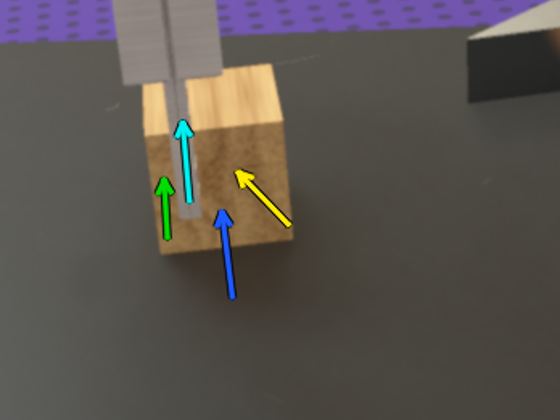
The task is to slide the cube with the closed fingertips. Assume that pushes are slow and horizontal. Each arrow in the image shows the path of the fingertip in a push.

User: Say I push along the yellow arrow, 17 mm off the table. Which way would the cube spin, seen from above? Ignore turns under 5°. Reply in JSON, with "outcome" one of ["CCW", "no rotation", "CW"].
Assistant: {"outcome": "CCW"}
